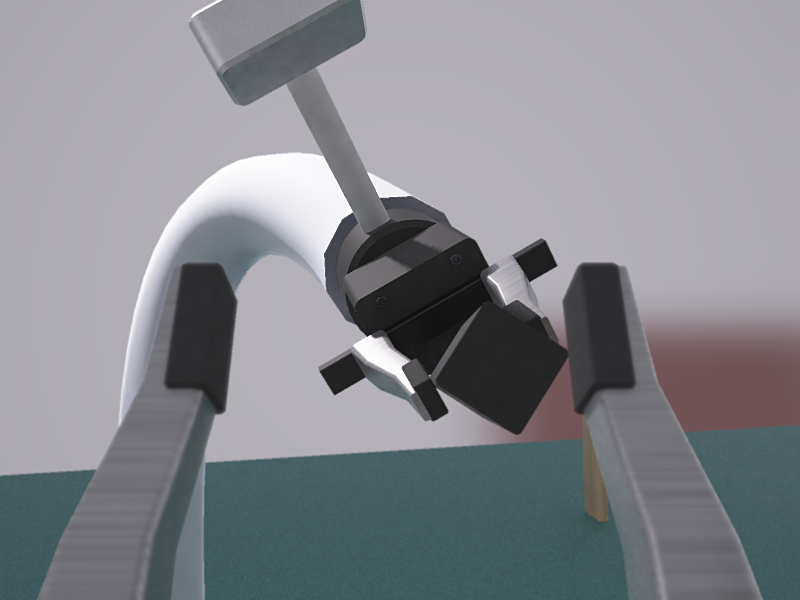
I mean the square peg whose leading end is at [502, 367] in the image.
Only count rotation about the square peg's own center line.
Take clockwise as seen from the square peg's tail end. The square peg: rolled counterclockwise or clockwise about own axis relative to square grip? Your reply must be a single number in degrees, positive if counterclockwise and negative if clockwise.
-27
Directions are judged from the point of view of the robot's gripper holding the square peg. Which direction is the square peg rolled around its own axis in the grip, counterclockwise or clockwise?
clockwise
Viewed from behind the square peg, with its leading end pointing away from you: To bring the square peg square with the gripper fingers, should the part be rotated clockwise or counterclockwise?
counterclockwise
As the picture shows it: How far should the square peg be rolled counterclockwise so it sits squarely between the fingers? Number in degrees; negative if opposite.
-27
